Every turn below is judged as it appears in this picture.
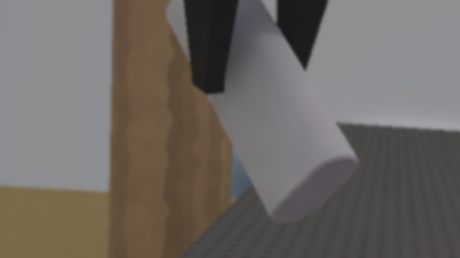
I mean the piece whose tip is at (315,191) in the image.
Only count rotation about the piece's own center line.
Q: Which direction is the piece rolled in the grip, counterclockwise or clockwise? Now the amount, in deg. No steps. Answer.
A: 19 degrees clockwise
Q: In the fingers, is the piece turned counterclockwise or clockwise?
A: Clockwise
